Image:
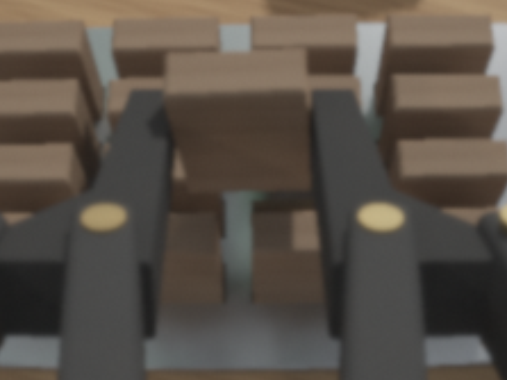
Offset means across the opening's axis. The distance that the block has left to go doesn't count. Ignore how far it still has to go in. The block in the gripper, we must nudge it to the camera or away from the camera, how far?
Away from the camera, 3.8 mm.
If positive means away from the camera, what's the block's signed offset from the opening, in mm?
-3.8 mm
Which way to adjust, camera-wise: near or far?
Far.
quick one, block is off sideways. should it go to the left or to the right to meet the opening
to the right
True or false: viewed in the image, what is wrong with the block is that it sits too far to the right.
False
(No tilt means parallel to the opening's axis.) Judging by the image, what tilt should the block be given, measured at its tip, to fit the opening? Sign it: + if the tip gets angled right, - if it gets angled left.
-2.6°
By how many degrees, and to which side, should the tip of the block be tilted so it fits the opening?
2.6° to the left
